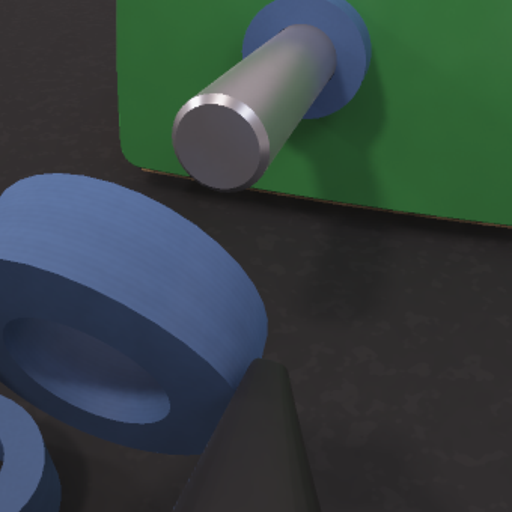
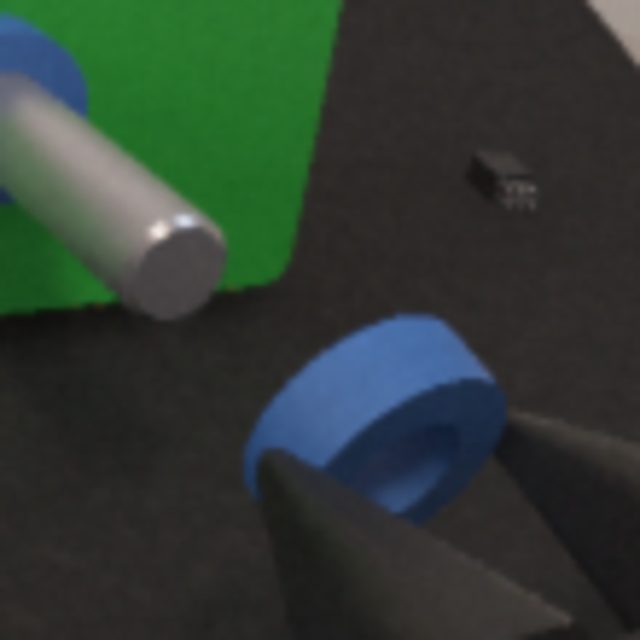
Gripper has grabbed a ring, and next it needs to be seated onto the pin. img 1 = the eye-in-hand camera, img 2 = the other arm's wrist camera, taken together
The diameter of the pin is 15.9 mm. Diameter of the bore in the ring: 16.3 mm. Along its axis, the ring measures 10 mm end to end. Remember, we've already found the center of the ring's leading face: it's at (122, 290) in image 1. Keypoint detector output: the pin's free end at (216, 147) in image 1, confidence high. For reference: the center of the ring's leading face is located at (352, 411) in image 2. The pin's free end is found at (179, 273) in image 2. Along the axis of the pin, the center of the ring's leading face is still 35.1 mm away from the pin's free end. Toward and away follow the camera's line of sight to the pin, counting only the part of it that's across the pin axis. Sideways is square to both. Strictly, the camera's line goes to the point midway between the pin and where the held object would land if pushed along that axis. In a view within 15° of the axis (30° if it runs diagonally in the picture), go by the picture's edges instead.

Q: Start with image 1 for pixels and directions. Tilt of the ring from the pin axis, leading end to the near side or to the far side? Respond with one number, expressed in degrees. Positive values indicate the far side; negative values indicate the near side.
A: -9

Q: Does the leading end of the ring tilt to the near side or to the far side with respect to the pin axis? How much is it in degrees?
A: 9° to the near side

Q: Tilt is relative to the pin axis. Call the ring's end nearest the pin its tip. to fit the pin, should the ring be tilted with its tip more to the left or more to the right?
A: right

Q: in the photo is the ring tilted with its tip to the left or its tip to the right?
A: left
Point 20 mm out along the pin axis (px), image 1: (158, 210)
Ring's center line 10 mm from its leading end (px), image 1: (84, 374)
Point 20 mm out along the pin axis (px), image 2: (262, 347)
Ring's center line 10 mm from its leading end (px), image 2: (399, 474)
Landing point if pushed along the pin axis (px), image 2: (198, 273)
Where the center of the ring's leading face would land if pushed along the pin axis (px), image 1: (235, 152)

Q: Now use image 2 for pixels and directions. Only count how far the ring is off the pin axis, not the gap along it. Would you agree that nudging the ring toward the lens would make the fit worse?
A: No

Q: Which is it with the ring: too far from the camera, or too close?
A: Too far from the camera, 2.5 mm.
